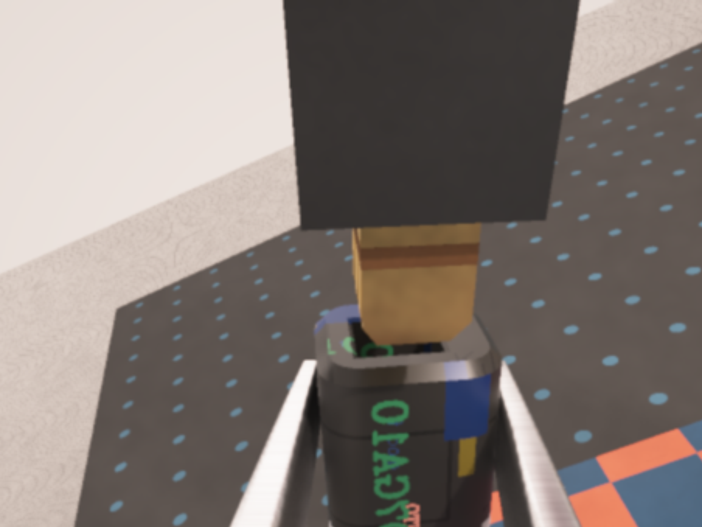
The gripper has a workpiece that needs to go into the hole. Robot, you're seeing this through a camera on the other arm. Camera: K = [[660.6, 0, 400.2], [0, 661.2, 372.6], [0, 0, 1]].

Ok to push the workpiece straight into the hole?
Not yet. Swing the workpiece's rear end 7° away from the camera, pivoting on its leading end. Shift the workpiece 2.0 mm left and 18.0 mm away from the camera. Then guide it straight in.
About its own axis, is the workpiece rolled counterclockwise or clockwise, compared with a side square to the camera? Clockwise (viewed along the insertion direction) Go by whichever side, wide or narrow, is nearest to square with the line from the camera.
counterclockwise
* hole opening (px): (396, 333)
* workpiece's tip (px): (408, 323)
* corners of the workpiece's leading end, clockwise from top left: (370, 307), (437, 303), (450, 340), (377, 345)
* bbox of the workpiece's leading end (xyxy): [370, 303, 450, 345]
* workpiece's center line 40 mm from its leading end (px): (417, 13)
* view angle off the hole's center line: 64°
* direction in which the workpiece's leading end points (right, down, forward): [-0.02, 0.80, 0.60]
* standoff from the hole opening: 10.5 mm
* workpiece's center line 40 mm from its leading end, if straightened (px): (407, 9)
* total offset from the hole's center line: 18.2 mm
